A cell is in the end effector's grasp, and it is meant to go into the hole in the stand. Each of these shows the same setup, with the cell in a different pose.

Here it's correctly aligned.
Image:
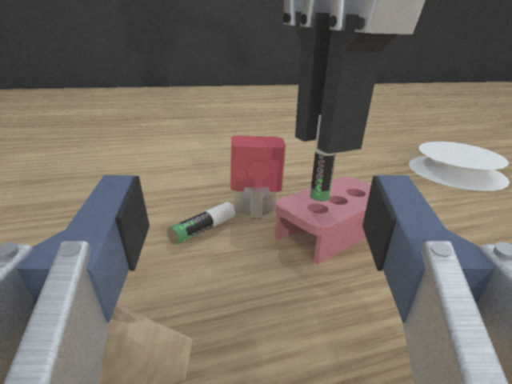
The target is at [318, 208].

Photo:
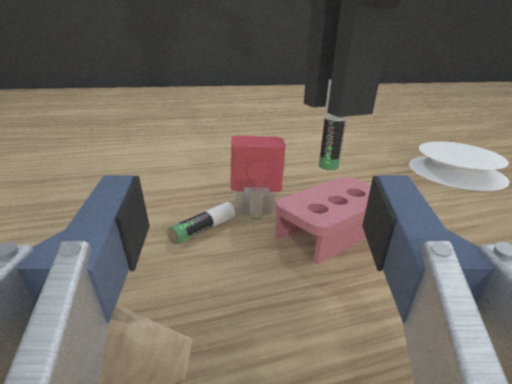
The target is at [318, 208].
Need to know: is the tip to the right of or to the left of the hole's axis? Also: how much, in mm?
2.6 mm right
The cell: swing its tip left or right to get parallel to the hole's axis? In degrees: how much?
0°

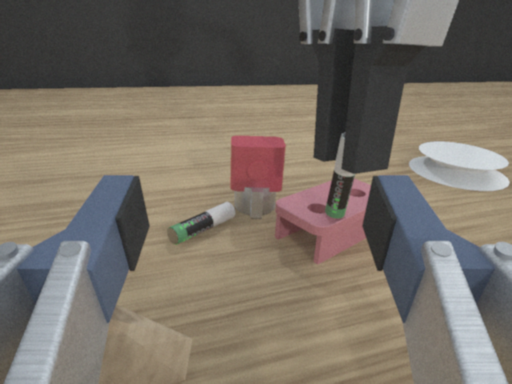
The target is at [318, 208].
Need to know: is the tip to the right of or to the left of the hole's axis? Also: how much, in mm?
9.0 mm right
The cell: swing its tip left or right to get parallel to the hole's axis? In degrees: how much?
4° right

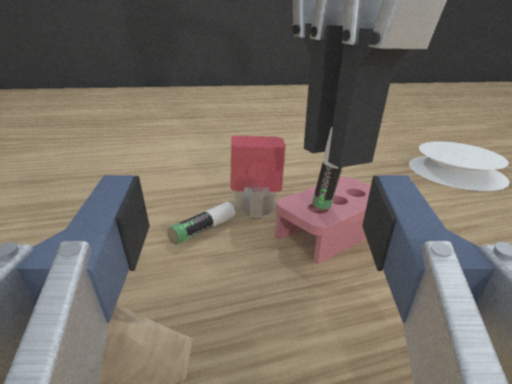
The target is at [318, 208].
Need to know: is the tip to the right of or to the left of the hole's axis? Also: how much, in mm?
1.6 mm right
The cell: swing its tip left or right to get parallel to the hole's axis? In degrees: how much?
6° right

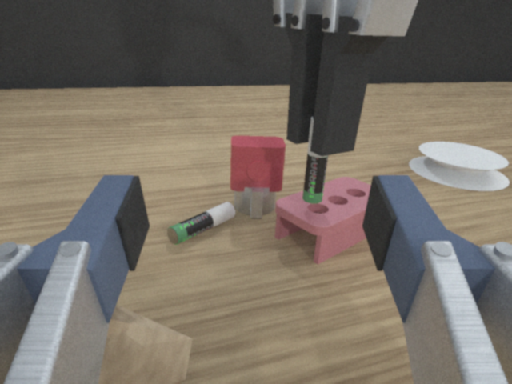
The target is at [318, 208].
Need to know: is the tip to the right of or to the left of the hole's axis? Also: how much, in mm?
3.6 mm left
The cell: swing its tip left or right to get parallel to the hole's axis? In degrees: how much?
0°

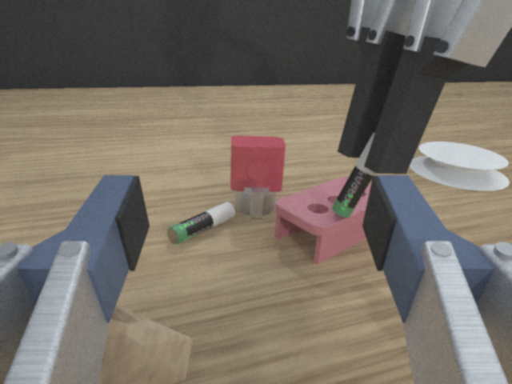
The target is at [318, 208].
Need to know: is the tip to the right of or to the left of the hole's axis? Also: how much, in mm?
11.8 mm right
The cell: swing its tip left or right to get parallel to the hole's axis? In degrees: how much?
19° right

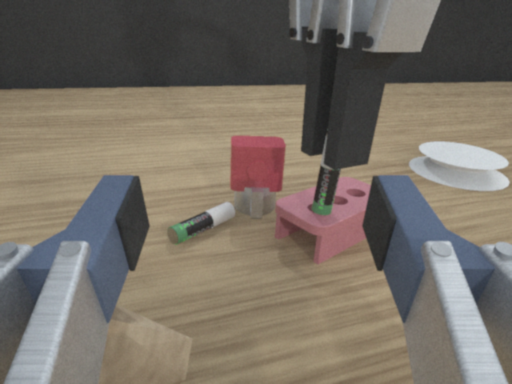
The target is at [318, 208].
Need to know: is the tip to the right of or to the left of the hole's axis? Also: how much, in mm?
1.9 mm right
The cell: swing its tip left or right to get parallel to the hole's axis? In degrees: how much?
4° right

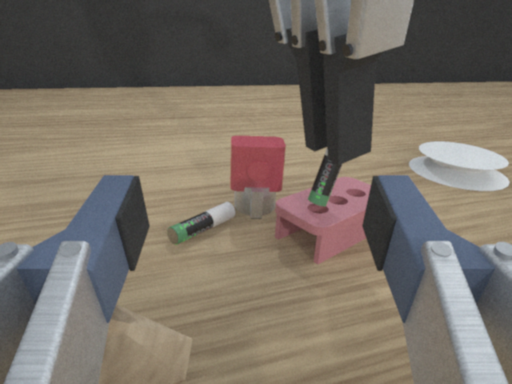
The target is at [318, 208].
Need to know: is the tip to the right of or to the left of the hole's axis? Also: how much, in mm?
1.1 mm left
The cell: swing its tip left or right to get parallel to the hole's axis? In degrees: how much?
13° right
